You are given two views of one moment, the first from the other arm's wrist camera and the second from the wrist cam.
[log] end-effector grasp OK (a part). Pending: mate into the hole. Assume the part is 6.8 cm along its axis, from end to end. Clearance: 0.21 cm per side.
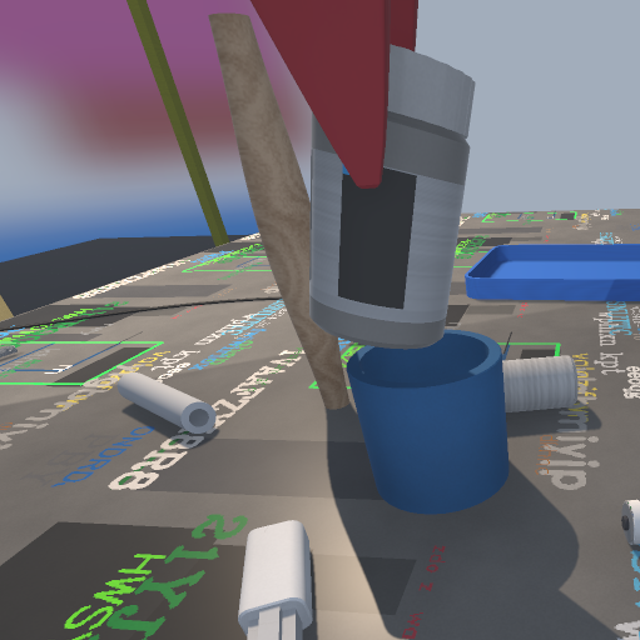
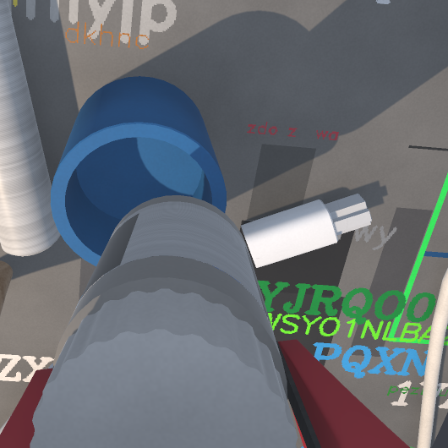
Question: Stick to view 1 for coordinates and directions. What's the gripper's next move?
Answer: Swing the part's tail end 16° left and 2° towards the camera, pivoting on its leading end. Shift the part 13.3 mm right and 7.7 mm away from the camera. Then guide it straight in.
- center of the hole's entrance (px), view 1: (425, 355)
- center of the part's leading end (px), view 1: (378, 329)
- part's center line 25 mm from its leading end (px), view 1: (385, 244)
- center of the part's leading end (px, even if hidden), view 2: (177, 262)
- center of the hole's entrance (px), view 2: (138, 204)
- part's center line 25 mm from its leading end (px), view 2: (173, 306)
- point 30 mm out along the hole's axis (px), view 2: (137, 269)
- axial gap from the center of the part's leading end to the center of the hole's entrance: 13.3 mm
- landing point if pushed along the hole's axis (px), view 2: (174, 235)
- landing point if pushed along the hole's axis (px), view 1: (386, 368)
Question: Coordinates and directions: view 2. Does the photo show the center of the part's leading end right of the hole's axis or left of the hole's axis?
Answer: right
